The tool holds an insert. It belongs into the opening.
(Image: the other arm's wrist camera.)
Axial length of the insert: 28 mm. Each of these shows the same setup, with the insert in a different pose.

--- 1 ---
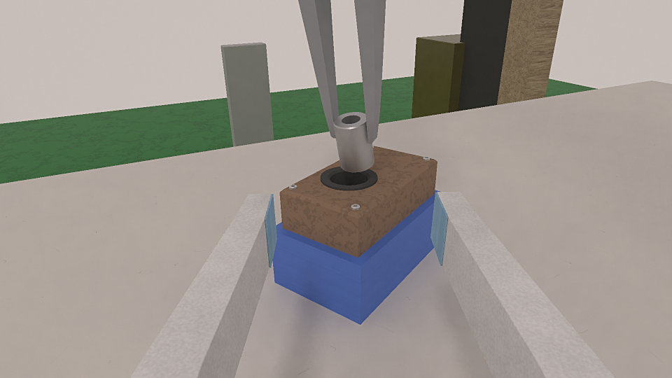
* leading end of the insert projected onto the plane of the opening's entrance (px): (357,176)
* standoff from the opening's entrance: 0.8 cm

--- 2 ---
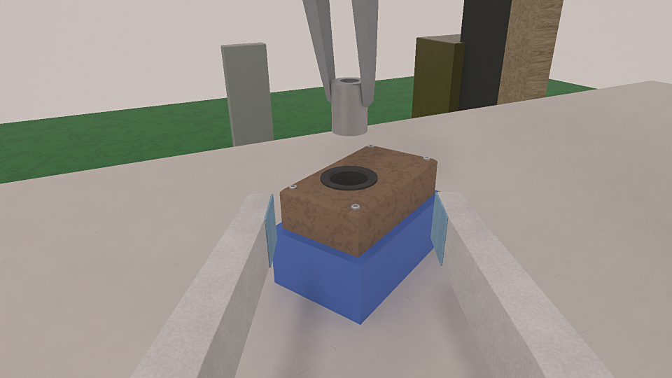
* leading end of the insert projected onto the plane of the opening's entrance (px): (349,176)
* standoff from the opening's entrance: 2.8 cm

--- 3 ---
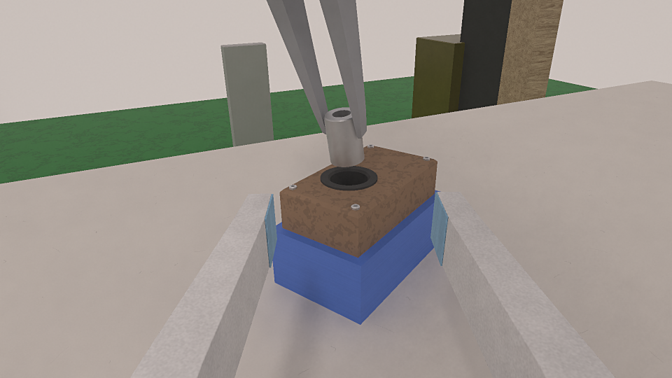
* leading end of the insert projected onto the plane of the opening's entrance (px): (347,176)
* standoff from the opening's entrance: 1.1 cm

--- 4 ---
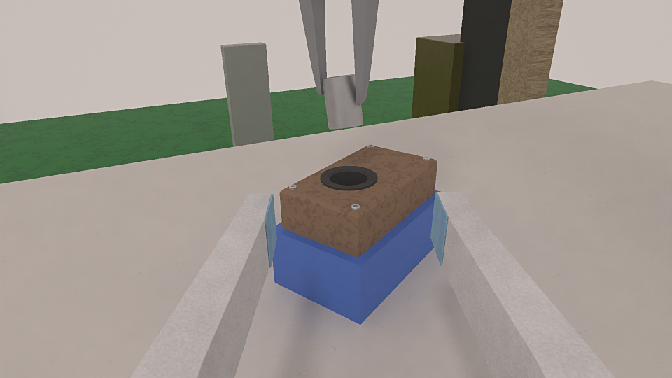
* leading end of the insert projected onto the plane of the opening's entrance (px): (346,173)
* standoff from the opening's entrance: 2.9 cm

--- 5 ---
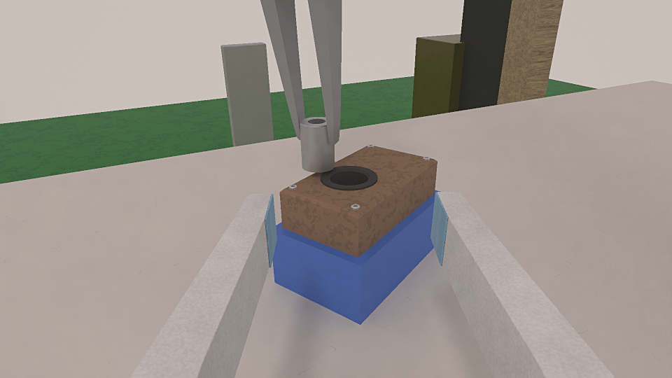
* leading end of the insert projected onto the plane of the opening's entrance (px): (318,171)
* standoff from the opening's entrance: 0.3 cm
